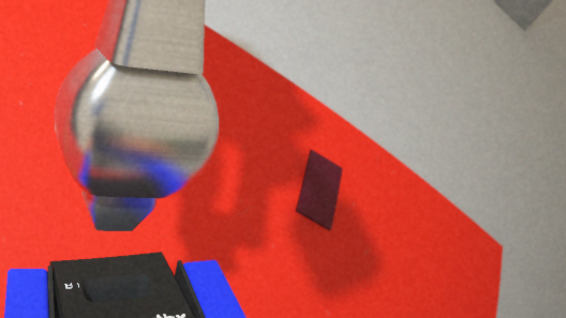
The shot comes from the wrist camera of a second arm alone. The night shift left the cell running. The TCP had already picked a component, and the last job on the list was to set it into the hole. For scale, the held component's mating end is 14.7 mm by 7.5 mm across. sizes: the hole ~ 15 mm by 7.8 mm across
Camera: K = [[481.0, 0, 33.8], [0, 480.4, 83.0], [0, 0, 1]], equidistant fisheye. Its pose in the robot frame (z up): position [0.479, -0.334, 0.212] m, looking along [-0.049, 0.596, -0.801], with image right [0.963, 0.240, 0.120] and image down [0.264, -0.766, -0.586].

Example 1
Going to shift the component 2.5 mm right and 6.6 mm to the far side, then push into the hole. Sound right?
No. That move goes the wrong way. Swing the component's rear end 6° left and 2° to the near side, pivoting on its tip. Move the component 2.5 mm right and 6.6 mm to the near side. Then guide it straight in.

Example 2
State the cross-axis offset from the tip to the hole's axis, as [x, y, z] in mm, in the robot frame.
[1.9, -5.3, 4.3]

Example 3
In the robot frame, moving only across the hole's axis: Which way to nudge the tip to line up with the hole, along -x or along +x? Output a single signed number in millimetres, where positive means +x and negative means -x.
1.9

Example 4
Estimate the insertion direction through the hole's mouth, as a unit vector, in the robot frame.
[0.24, -0.56, -0.79]

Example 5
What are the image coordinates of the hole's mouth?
(118, 287)

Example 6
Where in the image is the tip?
(113, 225)

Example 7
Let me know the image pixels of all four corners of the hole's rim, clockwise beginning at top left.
(79, 279), (147, 272), (157, 295), (86, 303)

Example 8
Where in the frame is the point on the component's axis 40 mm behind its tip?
(150, 36)

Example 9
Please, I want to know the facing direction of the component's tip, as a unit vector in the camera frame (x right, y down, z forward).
[-0.12, 0.95, 0.27]

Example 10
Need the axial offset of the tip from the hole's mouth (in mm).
11.4 mm

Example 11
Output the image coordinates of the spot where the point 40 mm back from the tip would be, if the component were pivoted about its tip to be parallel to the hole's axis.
(125, 34)

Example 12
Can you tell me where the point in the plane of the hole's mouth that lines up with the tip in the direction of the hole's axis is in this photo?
(108, 267)

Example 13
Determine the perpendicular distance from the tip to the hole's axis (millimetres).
7.1 mm
